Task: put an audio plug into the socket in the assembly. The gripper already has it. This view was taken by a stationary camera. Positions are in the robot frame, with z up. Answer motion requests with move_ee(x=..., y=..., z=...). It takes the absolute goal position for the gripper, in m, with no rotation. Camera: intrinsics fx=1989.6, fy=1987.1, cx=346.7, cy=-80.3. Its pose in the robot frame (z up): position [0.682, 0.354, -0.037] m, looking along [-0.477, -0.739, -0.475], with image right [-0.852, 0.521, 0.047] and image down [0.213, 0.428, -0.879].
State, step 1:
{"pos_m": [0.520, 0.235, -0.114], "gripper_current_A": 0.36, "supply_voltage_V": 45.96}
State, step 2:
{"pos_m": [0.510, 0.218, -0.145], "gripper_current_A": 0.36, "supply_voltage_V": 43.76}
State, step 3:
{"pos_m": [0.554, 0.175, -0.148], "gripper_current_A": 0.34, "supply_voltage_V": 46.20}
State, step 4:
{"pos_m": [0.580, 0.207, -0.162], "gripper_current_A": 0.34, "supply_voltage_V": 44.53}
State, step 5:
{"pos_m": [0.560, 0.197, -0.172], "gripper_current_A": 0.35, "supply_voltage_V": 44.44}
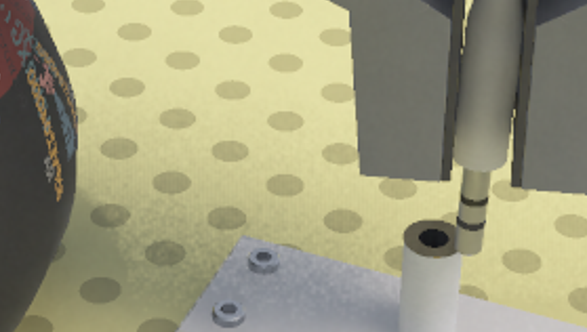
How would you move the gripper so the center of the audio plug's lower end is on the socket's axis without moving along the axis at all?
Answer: move_ee(x=0.561, y=0.191, z=-0.172)
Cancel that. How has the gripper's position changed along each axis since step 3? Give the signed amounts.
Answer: [0.006, 0.022, -0.024]
